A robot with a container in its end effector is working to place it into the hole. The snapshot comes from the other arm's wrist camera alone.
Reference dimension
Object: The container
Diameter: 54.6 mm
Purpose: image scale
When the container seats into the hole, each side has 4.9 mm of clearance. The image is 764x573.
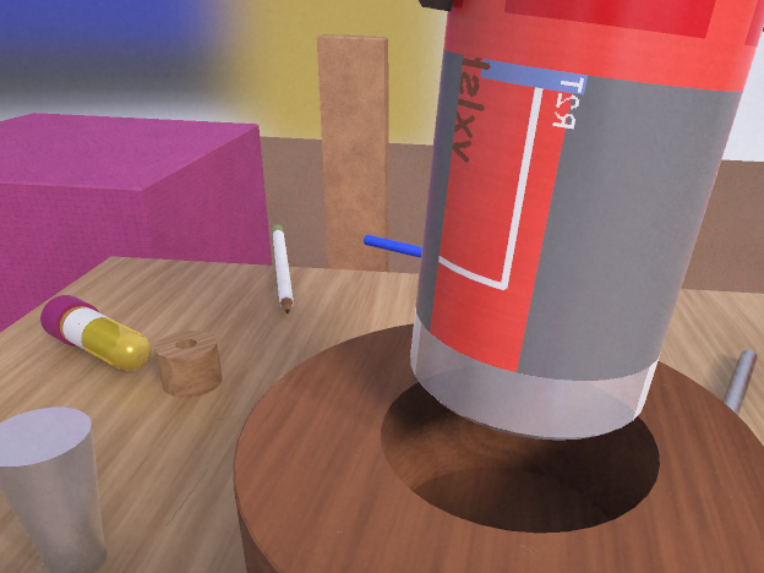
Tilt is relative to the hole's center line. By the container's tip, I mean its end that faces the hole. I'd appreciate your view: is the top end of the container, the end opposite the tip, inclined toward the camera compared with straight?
No
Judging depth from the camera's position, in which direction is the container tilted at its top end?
Away from the camera's position
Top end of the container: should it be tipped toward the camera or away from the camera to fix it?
toward
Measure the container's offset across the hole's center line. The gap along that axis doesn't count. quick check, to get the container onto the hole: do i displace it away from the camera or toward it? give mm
toward the camera, 6.6 mm
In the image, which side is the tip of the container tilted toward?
Left
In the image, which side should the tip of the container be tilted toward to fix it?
Right
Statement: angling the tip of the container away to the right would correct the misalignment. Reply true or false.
true
